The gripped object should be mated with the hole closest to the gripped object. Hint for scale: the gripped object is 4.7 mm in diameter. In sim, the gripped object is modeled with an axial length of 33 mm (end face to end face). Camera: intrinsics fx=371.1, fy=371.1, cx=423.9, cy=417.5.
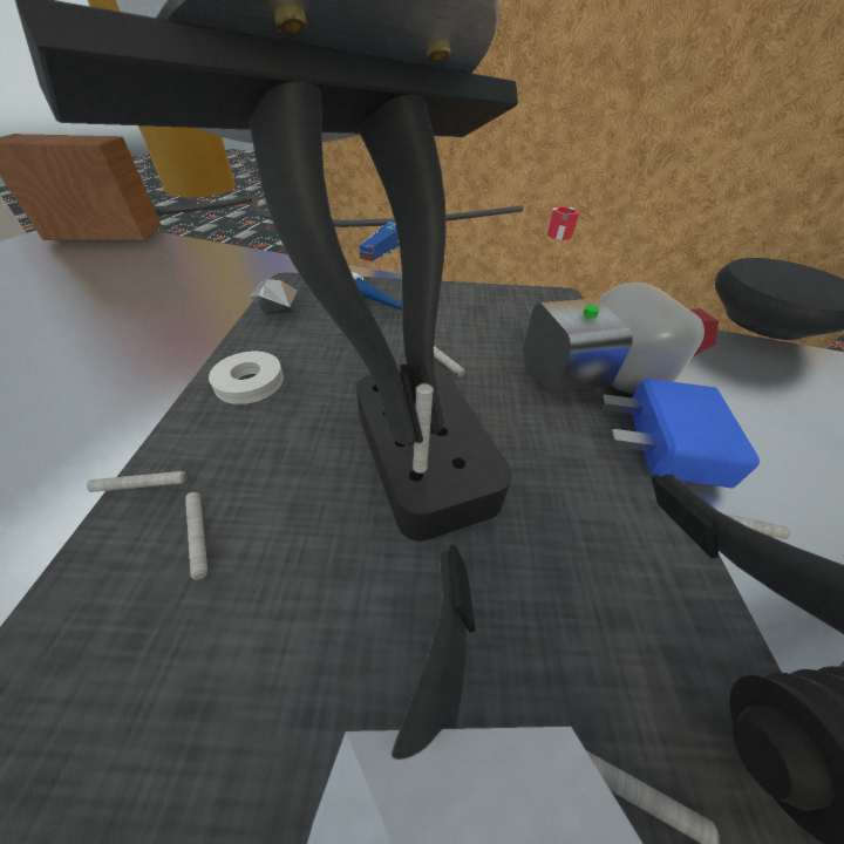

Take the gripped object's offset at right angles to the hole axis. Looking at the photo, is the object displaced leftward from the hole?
No
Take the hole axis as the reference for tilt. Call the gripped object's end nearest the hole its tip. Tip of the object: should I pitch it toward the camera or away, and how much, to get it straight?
Away, 6°
